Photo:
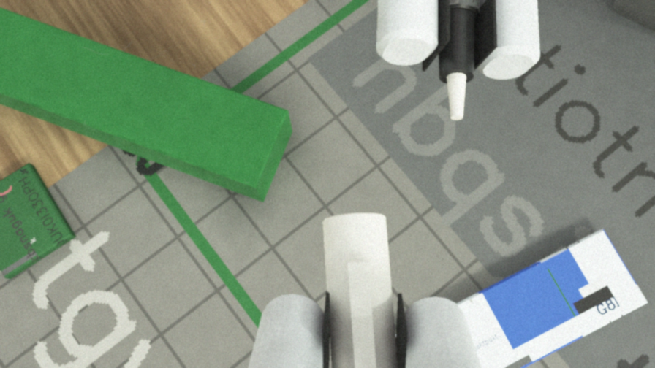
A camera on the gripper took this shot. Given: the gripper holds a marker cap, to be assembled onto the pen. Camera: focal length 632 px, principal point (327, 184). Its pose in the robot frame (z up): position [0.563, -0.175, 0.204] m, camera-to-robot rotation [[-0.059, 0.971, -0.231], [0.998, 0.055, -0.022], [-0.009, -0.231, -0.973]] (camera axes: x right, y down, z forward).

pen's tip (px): (456, 117)
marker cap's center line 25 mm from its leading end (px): (362, 339)
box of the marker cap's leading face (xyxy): [322, 212, 385, 224]
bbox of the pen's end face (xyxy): [450, 115, 462, 120]
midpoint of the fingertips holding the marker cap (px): (363, 326)
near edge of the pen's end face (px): (457, 115)
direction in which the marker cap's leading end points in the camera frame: [-0.06, -0.97, 0.23]
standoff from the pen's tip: 26.2 mm
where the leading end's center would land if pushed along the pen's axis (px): (358, 104)
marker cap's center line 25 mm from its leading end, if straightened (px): (349, 339)
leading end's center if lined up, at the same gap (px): (458, 228)

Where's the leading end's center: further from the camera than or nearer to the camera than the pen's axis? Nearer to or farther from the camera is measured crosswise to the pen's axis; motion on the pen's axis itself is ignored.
nearer

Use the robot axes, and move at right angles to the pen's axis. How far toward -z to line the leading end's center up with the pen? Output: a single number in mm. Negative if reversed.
5.1

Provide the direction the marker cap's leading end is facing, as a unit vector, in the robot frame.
[-0.99, -0.12, 0.00]

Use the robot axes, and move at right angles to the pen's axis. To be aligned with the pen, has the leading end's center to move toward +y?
yes

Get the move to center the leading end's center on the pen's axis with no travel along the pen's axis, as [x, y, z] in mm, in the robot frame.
[0.0, 22.9, -5.1]

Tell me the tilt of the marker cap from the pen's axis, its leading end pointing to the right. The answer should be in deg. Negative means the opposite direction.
-6

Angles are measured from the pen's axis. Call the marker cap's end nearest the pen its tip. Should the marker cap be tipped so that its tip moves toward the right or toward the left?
Its tip should move toward the right.

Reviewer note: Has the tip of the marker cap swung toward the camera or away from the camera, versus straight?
The tip has swung 4° toward the camera.

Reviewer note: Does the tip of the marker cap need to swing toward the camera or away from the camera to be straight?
The tip needs to swing 4° away from the camera.

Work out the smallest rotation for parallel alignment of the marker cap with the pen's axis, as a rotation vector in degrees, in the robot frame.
[0, -3, -6]
